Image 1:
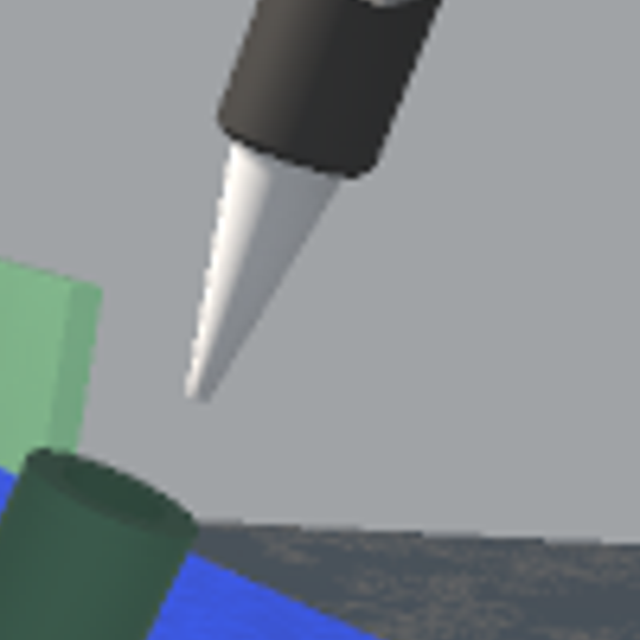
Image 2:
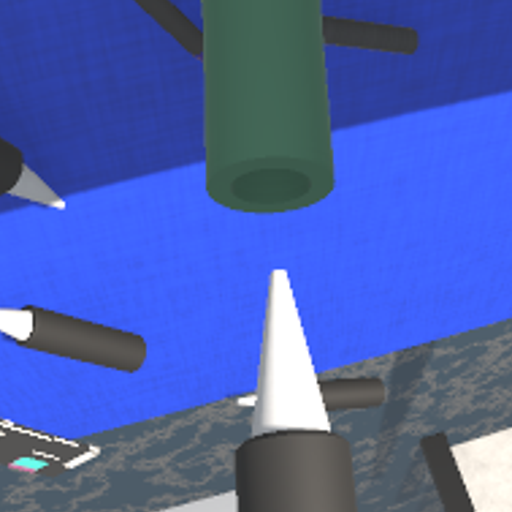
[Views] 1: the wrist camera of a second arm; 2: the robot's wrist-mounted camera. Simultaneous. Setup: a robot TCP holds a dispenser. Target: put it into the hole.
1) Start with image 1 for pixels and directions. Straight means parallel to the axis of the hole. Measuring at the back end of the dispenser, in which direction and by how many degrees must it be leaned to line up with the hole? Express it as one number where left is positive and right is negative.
-5°

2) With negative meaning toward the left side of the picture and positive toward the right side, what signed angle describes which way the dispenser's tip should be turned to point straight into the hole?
-5°

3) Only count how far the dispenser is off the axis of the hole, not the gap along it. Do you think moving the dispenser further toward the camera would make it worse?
No

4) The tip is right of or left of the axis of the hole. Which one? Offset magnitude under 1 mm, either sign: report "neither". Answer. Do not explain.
right

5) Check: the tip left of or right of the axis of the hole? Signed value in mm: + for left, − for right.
-3.5

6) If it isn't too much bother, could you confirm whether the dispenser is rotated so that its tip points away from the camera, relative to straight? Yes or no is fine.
Yes

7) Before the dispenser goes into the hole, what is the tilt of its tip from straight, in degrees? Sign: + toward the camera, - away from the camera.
-2°
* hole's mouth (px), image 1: (113, 492)
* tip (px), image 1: (197, 397)
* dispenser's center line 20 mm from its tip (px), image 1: (270, 205)
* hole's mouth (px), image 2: (270, 186)
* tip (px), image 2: (278, 273)
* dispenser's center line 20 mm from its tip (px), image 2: (288, 406)
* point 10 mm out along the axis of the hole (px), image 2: (274, 251)
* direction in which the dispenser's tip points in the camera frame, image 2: [-0.09, -0.90, 0.42]
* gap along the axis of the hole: 11.6 mm
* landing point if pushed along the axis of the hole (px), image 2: (274, 199)
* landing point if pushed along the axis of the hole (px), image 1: (148, 500)

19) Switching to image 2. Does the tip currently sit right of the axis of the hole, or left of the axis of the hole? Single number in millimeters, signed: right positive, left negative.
0.4

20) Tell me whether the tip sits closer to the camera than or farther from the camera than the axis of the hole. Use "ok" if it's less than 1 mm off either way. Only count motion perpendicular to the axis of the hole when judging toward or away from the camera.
farther

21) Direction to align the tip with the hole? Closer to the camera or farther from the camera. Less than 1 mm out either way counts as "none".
closer
